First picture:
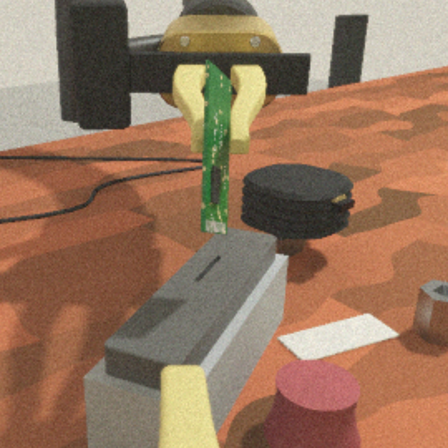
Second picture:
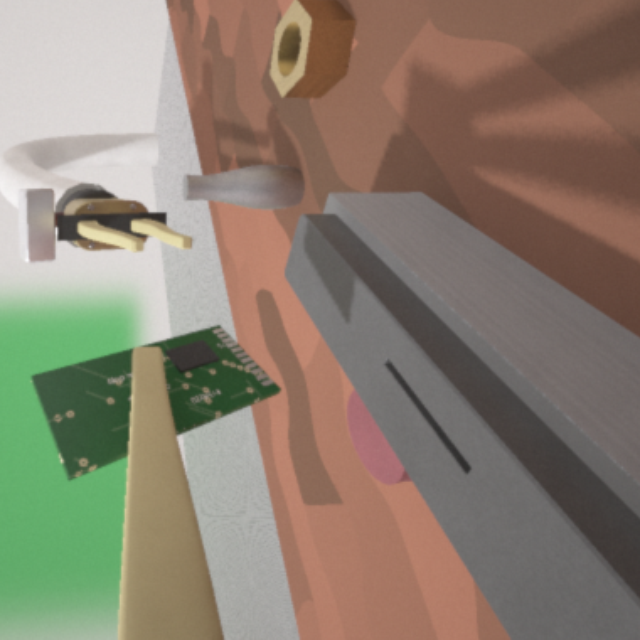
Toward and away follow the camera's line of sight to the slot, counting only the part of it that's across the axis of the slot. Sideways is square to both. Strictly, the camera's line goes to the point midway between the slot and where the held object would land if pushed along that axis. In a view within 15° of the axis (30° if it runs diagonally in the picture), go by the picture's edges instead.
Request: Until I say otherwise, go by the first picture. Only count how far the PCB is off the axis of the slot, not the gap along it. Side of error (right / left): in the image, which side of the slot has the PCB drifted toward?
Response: Right
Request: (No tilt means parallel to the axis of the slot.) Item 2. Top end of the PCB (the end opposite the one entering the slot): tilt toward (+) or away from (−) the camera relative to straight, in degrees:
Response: -25°
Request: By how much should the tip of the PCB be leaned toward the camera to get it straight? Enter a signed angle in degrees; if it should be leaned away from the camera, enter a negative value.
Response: -25°
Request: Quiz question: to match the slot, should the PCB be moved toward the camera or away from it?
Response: Away from it
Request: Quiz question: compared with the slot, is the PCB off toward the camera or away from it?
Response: Toward it
